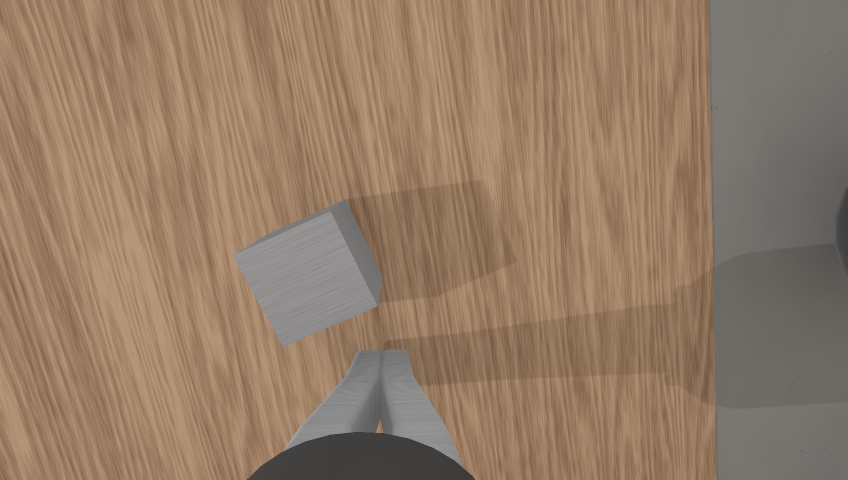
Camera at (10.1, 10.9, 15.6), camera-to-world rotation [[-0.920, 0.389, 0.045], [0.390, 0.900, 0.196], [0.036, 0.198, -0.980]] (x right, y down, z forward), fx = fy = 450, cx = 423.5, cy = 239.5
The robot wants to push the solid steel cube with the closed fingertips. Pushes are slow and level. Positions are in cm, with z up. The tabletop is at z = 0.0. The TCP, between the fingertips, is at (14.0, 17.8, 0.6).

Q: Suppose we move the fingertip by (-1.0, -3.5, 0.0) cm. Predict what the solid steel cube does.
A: It slides, and turns counterclockwise by about 15° (seen from above).
